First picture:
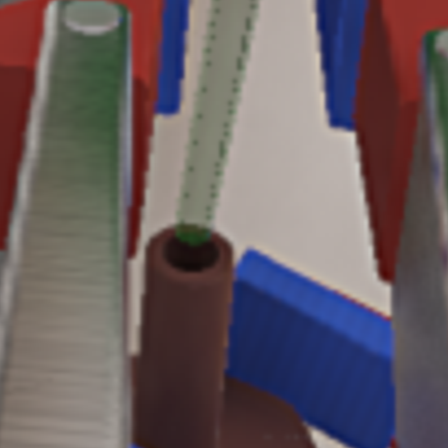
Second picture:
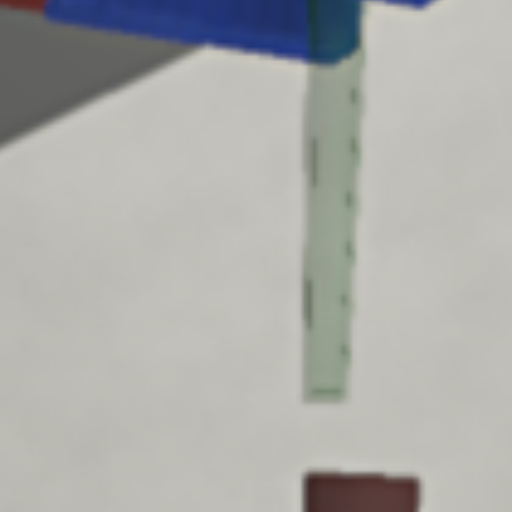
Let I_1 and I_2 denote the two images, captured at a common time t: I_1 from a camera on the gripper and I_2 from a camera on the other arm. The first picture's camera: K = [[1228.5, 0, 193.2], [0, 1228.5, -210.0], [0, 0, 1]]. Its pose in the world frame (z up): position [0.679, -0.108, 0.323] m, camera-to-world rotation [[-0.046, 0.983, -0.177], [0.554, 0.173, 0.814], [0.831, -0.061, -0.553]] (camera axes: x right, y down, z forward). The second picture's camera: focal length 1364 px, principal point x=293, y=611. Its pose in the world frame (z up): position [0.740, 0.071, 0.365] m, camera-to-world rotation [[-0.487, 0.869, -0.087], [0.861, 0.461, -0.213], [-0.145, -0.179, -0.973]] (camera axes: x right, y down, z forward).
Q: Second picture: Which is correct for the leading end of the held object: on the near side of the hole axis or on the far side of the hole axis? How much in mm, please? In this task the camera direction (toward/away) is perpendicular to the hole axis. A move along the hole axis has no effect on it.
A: 1.7 mm to the near side

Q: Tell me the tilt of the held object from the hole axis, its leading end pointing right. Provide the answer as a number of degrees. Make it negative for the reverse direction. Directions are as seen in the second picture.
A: 1.2

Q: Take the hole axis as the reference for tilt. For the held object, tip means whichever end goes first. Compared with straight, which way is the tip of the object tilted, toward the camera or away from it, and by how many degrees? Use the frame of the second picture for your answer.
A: Away from the camera, 5.4°
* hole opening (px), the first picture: x=190, y=252
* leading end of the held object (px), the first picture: x=192, y=230
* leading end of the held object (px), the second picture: x=324, y=400
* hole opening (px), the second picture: x=363, y=473
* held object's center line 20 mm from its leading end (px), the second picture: x=331, y=198
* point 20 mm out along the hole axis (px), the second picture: x=374, y=278
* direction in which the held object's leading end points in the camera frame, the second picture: [-0.03, 0.98, 0.22]
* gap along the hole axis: 7.3 mm
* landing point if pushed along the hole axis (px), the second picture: x=320, y=471
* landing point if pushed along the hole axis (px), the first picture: x=188, y=276

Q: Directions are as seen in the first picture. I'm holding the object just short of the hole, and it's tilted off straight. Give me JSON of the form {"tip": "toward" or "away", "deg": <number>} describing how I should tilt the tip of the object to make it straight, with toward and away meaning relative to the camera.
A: {"tip": "toward", "deg": 3.1}
